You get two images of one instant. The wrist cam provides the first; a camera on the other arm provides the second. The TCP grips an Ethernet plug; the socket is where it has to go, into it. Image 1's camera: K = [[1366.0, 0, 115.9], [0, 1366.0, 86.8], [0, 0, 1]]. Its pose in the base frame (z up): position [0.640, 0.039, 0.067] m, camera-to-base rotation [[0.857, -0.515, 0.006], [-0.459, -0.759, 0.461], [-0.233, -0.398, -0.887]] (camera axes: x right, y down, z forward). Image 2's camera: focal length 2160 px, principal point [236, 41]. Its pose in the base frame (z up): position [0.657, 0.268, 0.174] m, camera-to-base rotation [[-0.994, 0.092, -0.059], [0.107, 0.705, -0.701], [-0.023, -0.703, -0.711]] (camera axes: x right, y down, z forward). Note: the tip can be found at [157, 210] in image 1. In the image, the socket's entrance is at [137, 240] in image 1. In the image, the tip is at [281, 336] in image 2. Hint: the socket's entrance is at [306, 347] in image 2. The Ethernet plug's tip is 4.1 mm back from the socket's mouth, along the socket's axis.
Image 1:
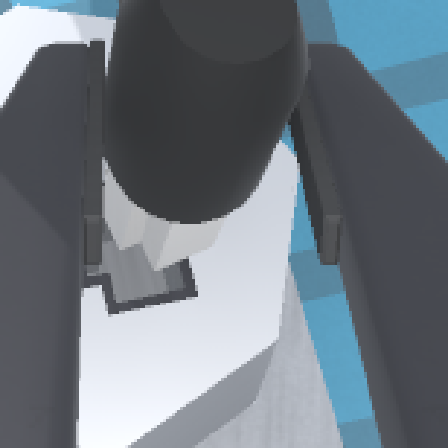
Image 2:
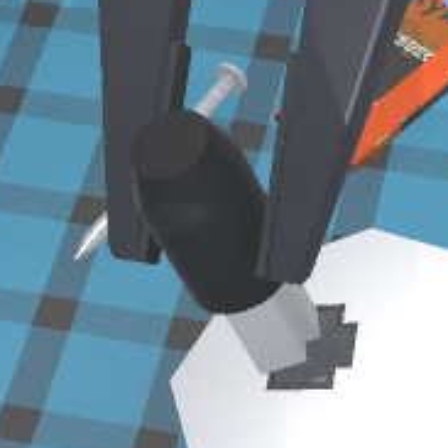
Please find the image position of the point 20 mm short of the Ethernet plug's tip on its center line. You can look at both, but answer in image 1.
[187, 119]
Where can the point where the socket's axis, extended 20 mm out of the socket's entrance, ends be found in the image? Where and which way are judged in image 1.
[141, 161]
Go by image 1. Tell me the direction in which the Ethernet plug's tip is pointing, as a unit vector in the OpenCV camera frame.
[-0.11, 0.48, 0.87]
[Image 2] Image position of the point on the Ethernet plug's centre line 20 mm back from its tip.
[227, 243]
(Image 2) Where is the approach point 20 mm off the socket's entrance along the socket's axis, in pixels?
[269, 253]
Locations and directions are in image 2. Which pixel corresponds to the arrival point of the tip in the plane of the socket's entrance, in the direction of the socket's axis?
[288, 354]
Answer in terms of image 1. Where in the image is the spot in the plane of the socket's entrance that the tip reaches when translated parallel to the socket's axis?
[156, 225]
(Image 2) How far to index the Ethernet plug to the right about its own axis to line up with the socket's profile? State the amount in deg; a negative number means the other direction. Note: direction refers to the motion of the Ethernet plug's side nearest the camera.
-13
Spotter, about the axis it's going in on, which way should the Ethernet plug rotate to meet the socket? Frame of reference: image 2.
Clockwise
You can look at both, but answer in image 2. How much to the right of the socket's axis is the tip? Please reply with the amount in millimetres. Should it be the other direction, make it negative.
-2.6
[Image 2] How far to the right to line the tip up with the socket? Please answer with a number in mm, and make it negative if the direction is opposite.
+2.6
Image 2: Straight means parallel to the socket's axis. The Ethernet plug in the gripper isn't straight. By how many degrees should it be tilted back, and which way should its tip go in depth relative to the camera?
2°, tip away from the camera
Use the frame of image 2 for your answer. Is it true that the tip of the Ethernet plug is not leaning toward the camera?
No
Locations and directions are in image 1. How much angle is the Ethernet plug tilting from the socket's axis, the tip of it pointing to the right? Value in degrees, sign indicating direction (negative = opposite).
-6
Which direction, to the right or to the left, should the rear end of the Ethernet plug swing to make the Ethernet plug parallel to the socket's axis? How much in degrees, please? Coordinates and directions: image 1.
6° left
